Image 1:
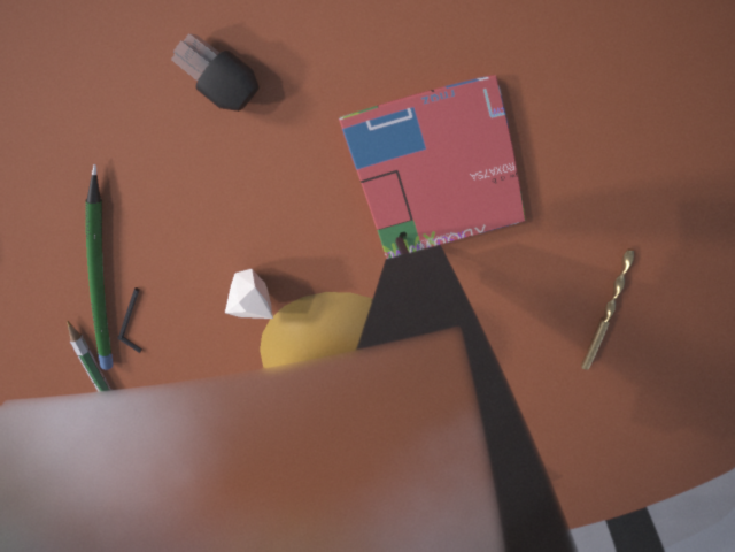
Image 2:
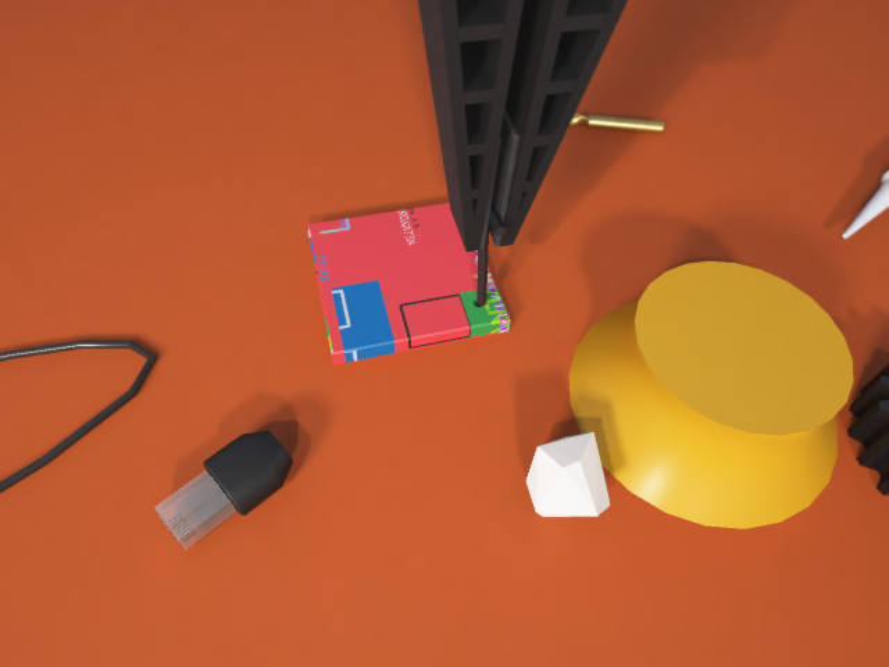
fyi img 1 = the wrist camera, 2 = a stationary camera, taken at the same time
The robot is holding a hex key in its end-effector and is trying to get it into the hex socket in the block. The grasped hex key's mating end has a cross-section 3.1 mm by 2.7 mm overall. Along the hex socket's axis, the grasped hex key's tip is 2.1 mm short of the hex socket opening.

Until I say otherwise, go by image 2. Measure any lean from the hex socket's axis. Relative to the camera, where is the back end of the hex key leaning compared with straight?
Away from the camera

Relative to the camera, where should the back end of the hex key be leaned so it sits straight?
Toward the camera

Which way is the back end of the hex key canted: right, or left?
It's canted left.

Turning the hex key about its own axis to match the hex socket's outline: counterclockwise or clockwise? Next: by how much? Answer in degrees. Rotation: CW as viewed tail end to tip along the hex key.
Hard to tell from this view: probably between 28° clockwise and 6° counterclockwise. A closer look or another angle would help.

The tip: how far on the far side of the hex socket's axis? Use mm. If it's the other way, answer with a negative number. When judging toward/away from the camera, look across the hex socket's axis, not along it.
-1.7

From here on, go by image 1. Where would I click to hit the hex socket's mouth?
(403, 236)

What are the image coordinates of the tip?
(399, 240)

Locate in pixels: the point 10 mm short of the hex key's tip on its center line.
(403, 249)

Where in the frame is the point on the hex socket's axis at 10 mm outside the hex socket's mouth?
(405, 246)

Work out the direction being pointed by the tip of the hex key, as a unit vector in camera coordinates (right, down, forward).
[-0.07, -0.41, 0.91]

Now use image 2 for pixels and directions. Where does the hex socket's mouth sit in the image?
(478, 303)

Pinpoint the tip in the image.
(481, 303)

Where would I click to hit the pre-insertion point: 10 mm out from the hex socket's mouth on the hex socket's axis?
(481, 282)

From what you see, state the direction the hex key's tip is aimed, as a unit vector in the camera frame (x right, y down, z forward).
[0.02, 0.67, 0.75]

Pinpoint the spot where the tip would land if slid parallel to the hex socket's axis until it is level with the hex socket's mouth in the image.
(481, 307)

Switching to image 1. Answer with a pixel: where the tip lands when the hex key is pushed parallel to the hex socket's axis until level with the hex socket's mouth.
(398, 237)
